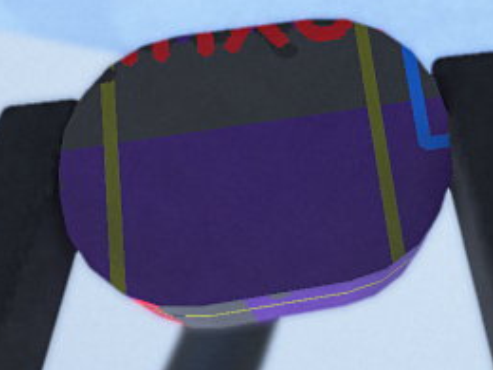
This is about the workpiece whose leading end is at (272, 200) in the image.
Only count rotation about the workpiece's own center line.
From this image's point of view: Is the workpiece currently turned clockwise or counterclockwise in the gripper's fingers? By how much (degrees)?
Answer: 2° counterclockwise
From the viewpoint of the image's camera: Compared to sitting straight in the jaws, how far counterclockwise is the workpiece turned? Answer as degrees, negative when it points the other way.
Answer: 2
